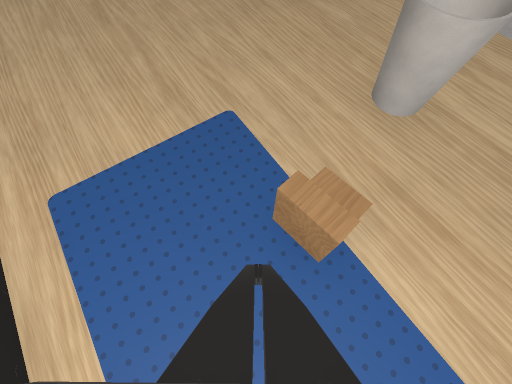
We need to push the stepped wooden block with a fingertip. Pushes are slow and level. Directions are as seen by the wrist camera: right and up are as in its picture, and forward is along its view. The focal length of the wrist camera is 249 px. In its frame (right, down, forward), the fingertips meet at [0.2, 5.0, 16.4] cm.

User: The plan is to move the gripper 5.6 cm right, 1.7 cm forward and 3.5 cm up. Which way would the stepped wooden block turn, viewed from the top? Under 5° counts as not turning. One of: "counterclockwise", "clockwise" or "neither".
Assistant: counterclockwise

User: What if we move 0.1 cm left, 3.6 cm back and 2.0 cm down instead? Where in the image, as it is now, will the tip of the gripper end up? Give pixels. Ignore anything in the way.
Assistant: [256, 327]

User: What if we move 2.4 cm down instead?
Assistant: [258, 303]

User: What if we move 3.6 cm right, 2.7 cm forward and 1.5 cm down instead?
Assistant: [304, 276]
